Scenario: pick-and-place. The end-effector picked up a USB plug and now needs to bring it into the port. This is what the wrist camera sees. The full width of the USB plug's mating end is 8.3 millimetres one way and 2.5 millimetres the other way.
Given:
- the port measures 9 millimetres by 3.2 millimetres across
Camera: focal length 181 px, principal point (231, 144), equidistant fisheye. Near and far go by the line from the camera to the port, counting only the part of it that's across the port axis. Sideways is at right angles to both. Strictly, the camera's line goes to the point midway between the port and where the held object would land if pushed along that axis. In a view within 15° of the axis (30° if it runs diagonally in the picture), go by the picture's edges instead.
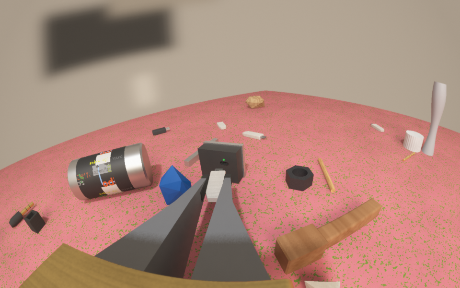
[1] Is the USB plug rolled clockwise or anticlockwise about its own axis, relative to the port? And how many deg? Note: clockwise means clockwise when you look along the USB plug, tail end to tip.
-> Hard to tell from this view: somewhere between 30° clockwise and 8° anticlockwise. A closer look or another angle would help.
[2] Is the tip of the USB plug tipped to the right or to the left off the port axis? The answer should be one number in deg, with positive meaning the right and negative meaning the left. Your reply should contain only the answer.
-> -16
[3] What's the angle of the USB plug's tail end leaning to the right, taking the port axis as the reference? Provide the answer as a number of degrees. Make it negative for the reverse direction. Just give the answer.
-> 16
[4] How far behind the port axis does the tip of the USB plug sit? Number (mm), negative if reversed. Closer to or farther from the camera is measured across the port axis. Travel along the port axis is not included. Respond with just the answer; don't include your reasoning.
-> -0.2
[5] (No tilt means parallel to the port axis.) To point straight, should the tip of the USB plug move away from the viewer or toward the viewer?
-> toward
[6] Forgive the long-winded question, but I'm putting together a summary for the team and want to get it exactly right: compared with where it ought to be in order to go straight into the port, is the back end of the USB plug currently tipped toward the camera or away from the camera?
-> Toward
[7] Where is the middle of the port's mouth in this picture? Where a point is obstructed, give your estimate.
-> (224, 163)
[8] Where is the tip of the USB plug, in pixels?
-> (219, 169)
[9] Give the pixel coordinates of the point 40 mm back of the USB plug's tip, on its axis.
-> (214, 196)
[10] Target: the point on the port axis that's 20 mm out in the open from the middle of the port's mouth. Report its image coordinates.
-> (215, 173)
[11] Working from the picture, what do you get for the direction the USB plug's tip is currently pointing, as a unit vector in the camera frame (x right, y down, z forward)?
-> [0.04, -0.41, 0.91]
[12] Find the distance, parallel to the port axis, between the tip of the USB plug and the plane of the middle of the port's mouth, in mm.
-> 12.3 mm
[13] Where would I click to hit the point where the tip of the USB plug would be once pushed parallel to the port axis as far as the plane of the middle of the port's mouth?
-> (224, 163)
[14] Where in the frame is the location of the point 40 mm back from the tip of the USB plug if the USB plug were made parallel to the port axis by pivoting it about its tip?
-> (197, 193)
